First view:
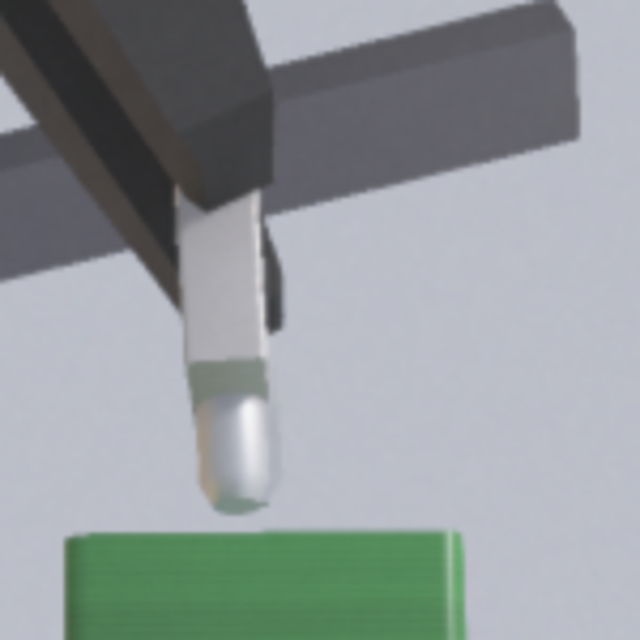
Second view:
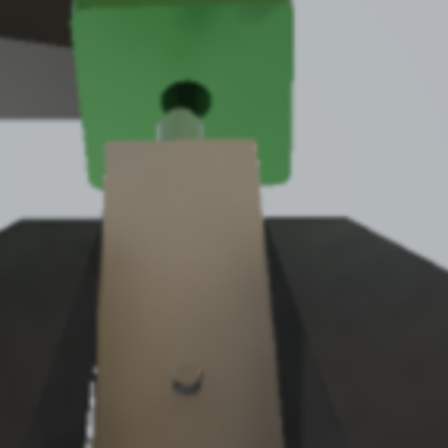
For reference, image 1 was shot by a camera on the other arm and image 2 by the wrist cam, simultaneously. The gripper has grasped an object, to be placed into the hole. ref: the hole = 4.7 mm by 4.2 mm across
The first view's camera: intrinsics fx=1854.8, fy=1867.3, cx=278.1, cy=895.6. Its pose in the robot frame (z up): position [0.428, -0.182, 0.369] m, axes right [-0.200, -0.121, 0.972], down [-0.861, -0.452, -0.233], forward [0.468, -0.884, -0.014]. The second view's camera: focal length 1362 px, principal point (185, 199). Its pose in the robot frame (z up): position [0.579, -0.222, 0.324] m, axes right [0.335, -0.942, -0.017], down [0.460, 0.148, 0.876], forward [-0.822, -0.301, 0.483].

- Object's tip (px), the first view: (236, 506)
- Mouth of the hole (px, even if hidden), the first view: (264, 590)
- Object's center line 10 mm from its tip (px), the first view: (225, 318)
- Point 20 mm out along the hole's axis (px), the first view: (259, 214)
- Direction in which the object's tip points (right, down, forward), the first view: [0.06, 0.99, -0.16]
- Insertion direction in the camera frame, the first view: [0.01, 0.99, -0.15]
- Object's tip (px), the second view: (180, 121)
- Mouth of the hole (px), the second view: (186, 101)
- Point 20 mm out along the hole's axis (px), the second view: (188, 275)
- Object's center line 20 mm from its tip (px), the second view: (184, 295)
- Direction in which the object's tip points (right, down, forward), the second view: [-0.02, -0.63, 0.78]
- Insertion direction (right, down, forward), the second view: [-0.01, -0.66, 0.75]
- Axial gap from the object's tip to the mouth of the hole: 4.2 mm
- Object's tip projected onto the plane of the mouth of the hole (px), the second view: (179, 88)
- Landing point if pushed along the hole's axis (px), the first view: (237, 588)
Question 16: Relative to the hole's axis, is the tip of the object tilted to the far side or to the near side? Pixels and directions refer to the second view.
Far side
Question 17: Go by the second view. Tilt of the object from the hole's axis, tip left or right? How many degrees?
1° left
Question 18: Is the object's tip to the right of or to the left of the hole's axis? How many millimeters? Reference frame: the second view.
0.5 mm left
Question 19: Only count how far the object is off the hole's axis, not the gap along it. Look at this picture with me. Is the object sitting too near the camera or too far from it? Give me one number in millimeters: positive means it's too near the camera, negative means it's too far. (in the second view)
+1.3 mm
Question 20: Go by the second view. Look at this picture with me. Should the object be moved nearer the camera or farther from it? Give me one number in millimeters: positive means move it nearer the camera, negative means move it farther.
-1.3 mm
